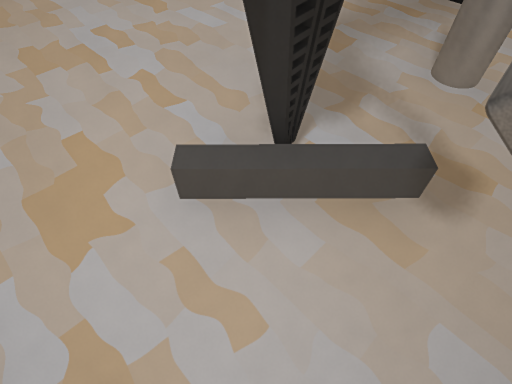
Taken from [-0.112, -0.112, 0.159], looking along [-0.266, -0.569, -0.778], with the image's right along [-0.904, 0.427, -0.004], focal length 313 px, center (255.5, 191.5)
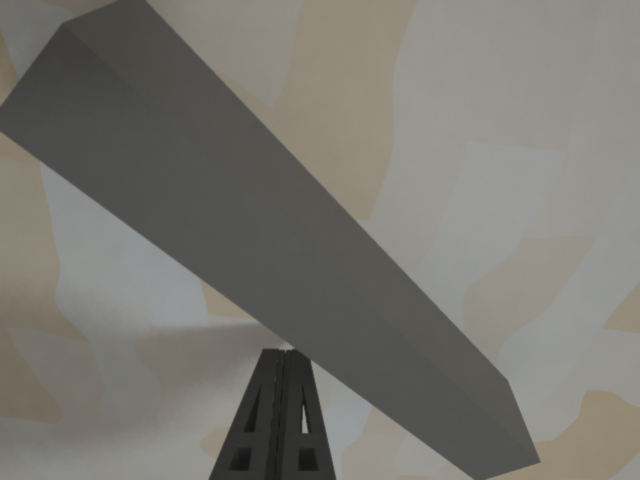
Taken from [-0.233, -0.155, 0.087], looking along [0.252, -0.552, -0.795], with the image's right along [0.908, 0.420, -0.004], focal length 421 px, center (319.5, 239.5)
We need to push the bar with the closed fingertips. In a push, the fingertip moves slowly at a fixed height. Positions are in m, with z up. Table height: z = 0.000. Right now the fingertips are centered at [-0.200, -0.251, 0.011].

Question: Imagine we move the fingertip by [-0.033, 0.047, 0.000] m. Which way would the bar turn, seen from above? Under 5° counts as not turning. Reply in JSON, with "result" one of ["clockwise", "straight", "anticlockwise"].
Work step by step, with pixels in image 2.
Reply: The push goes from [286, 357] to [224, 189].
In image 2, it goes mostly up.
The center of mass is at [354, 304]. Projected to the push's height, it's at [353, 296].
The push's line passes left of the center of mass.
Pushing up, left of the center of mass, turns it clockwise.
Answer: {"result": "clockwise"}
